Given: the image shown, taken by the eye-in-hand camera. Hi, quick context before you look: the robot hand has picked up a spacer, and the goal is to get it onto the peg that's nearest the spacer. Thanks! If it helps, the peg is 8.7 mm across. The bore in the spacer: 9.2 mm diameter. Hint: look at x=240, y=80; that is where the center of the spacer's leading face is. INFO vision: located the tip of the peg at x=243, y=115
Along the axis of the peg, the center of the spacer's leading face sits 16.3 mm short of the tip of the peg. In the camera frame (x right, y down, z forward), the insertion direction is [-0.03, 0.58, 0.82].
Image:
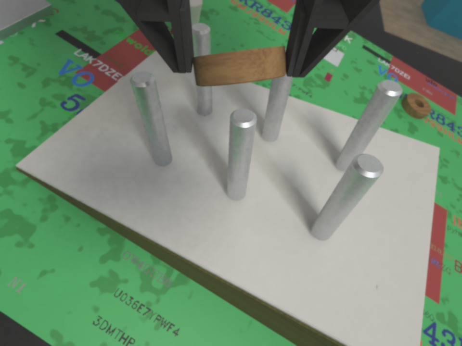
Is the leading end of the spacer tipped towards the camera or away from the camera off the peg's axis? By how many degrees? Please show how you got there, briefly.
If it were straight, the spacer would be seen about 54° from end-on
It's seen about 86° from end-on
Its rear end leans 86 - 54 = 32° away from the camera, so its leading end points towards the camera
Answer: towards, 32°
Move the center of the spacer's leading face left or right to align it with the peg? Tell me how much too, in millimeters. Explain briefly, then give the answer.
Leading end at x=240, y=80, peg at x=243, y=115
Gap along the axis ≈ 16.3 mm
Pushed straight on, it lands at x=237, y=124
Its miss has a component of 5.4 px left
Scale that way ≈ 3.16 px/mm
Offset = 5.4 / 3.16 = 1.7 mm
Answer: right, 1.7 mm
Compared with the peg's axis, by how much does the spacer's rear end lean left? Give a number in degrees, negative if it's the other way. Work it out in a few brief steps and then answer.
Leading end at x=240, y=80
10 mm back along its center line: x=236, y=38
If it were straight, that would be at x=243, y=44
The difference has a component of 7.5 px left
At about 4.09 px/mm, that's 7.5 / 4.09 = 1.8 mm
Its rear end leans asin(1.8 / 10) = 10° that way, so its leading end points right
Answer: 10
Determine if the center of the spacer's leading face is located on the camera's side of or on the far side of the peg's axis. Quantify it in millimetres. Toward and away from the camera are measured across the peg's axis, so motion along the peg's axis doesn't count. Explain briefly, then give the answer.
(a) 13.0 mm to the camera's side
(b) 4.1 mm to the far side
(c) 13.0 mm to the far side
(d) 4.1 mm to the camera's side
Leading end at x=240, y=80, peg at x=243, y=115
Gap along the axis ≈ 16.3 mm
Pushed straight on, it lands at x=237, y=124
Its miss has a component of 9.1 px towards the camera
Scale that way ≈ 2.23 px/mm
Offset = 9.1 / 2.23 = 4.1 mm
Answer: d
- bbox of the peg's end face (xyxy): [233, 108, 254, 122]
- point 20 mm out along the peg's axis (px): x=249, y=58
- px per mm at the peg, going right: 3.1
